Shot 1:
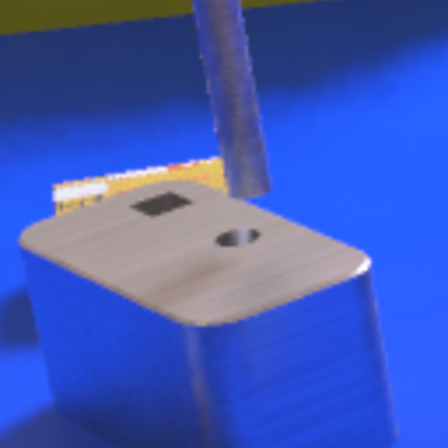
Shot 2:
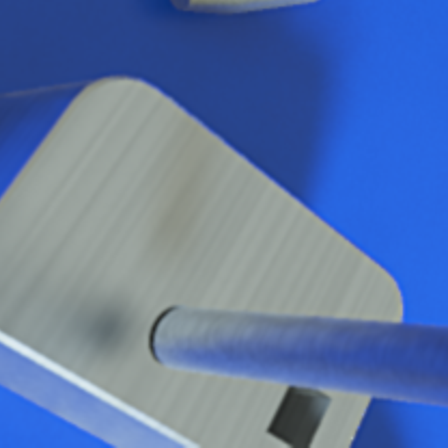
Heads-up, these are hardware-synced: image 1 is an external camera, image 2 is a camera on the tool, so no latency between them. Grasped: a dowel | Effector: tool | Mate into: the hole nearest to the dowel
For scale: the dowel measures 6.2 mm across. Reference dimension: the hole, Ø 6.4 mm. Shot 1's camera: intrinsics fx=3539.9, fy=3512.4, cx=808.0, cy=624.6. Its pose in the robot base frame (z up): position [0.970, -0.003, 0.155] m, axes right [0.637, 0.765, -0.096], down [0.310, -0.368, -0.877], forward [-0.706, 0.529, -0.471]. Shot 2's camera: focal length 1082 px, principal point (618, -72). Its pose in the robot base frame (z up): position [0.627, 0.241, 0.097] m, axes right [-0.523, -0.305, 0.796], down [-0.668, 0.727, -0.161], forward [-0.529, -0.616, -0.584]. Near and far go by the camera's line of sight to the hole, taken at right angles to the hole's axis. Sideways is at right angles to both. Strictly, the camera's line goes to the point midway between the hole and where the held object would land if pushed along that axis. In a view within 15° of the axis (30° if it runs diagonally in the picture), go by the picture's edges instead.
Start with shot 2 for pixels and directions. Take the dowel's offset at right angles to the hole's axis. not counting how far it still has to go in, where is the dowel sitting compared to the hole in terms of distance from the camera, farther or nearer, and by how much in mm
nearer, 4 mm
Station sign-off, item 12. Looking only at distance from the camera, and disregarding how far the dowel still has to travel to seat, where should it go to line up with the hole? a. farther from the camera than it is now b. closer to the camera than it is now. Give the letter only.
a
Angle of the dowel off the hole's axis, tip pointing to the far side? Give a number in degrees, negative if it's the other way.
0
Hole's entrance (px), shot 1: (237, 237)
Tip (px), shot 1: (250, 190)
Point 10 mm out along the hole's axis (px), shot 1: (224, 170)
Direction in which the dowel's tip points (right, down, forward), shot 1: [0.10, 0.88, 0.47]
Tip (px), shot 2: (181, 337)
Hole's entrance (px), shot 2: (175, 335)
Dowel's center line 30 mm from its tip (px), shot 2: (369, 357)
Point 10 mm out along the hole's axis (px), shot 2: (227, 340)
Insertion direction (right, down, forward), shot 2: [-0.80, 0.16, 0.58]
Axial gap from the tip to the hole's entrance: 7 mm
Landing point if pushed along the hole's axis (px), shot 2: (144, 333)
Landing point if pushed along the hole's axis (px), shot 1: (259, 239)
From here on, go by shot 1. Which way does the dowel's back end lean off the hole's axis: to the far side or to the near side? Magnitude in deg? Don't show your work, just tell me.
0°
